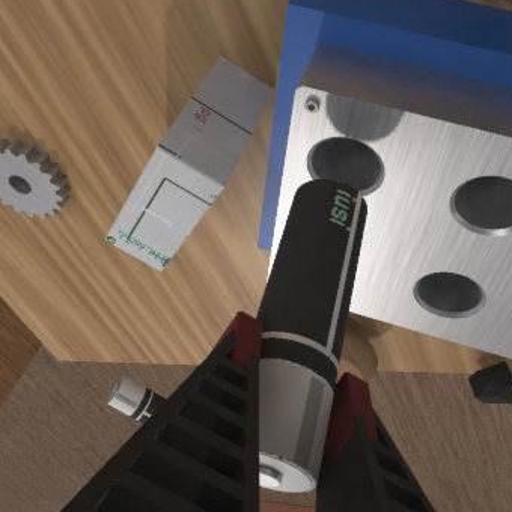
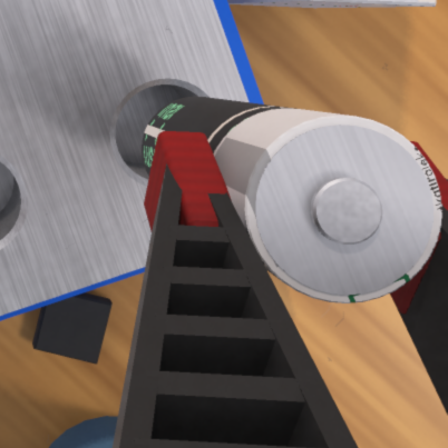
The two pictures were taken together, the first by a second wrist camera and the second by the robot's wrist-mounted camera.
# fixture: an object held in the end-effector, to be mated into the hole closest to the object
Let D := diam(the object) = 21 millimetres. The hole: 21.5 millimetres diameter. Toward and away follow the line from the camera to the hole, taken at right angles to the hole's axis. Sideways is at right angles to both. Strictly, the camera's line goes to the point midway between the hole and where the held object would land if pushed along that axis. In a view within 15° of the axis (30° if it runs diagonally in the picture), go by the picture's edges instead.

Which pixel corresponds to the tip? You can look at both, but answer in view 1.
[330, 204]
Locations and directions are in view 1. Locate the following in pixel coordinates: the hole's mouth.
[345, 168]
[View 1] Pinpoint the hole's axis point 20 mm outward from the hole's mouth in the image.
[331, 214]
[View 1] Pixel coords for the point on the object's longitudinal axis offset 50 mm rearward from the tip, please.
[288, 374]
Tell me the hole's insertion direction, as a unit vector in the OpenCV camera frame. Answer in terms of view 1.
[0.25, -0.59, 0.77]
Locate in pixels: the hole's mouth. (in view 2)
[166, 134]
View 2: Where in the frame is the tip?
[196, 149]
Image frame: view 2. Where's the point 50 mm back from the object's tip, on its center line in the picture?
[282, 185]
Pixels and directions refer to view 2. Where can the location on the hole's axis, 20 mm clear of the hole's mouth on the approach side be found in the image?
[193, 149]
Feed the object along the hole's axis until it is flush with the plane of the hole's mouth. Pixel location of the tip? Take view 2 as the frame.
[173, 136]
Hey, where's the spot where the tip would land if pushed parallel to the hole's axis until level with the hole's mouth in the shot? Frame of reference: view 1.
[341, 165]
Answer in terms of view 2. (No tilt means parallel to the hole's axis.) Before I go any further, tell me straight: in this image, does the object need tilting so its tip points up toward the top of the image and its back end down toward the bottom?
Yes
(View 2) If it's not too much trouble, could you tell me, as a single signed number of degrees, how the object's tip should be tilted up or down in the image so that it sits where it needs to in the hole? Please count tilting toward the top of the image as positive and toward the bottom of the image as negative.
+2°
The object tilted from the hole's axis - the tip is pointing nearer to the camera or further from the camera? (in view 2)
further
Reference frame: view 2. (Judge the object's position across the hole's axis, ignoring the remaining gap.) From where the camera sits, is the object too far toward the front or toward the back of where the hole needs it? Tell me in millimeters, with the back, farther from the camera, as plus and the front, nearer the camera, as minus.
+1.5 mm
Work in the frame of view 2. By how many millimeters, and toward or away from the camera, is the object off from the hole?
1.5 mm away from the camera.
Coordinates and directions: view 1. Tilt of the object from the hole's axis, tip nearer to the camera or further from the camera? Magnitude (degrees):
nearer, 5 degrees
